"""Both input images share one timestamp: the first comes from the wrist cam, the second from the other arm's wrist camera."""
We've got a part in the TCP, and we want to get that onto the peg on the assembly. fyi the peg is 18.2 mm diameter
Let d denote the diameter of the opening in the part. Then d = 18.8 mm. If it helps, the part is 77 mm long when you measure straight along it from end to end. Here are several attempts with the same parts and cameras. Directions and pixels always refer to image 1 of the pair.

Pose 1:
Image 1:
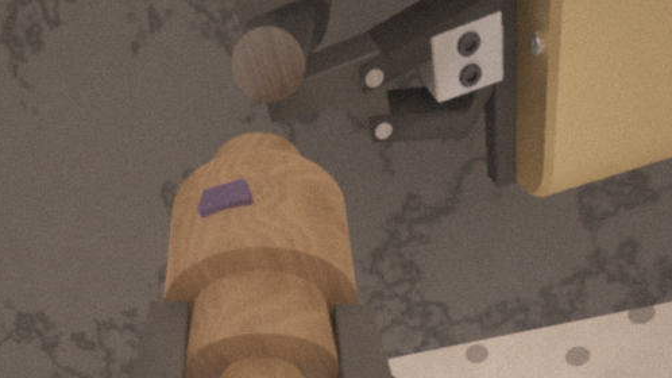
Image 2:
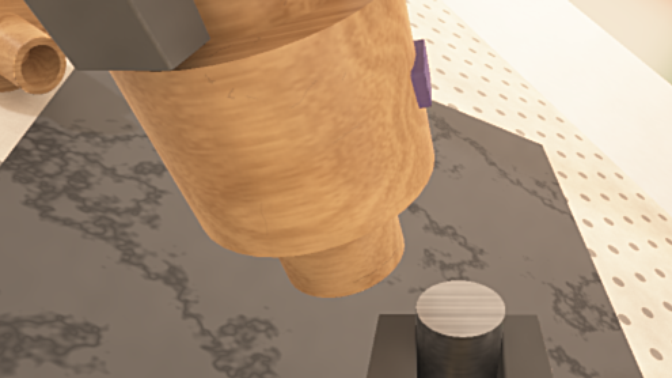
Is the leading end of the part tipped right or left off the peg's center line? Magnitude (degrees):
11° left
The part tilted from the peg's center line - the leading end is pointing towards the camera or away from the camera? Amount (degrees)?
5° towards
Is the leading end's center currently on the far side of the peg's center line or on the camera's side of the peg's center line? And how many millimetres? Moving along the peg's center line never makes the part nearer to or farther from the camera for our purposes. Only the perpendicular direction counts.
25.5 mm to the far side
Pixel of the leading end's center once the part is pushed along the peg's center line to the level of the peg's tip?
[260, 159]

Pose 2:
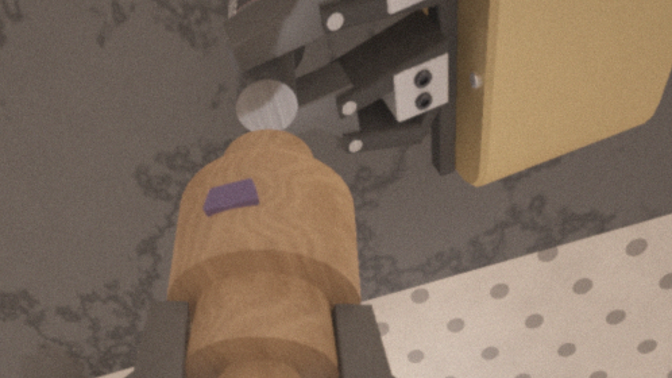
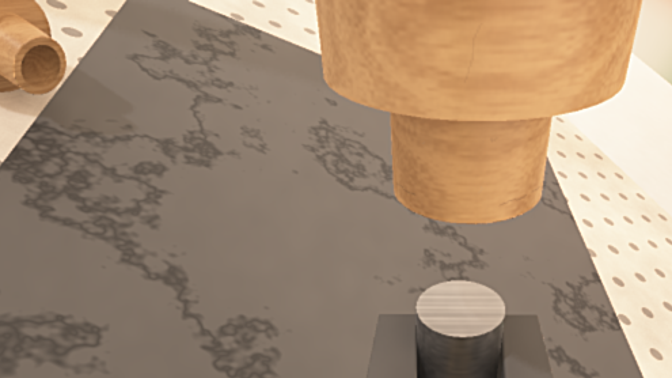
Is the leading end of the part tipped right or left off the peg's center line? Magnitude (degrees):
2° right
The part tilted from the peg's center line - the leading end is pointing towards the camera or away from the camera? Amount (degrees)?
1° towards
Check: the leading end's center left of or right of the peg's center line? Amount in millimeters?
0.0 mm
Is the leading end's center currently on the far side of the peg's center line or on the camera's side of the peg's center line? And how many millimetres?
0.1 mm to the far side
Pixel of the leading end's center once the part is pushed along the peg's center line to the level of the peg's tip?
[266, 108]
